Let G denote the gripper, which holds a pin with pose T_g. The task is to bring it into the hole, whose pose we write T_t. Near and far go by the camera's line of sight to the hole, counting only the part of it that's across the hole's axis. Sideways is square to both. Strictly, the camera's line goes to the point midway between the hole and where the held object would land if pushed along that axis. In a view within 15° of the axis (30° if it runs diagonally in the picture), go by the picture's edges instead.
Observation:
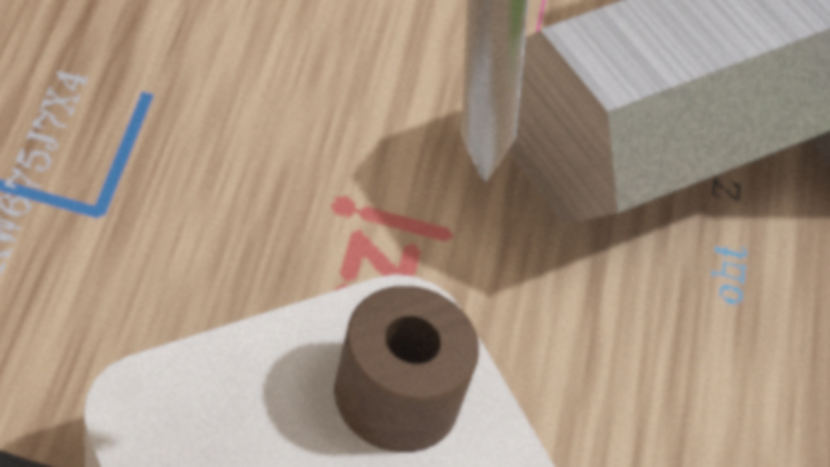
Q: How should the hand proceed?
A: Tilt the pin's top 7 degrees to the right and 3 degrees further from the camera, pivoting on its leading end. Move the pin 2.5 mm to the left and 4.5 mm further from the camera. Then slide it straight in.
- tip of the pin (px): (485, 177)
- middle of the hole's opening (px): (412, 339)
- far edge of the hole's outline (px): (419, 317)
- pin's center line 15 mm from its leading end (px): (491, 91)
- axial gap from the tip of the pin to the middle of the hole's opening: 44.1 mm
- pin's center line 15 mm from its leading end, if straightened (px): (512, 89)
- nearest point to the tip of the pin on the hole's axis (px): (471, 138)
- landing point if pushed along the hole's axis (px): (422, 374)
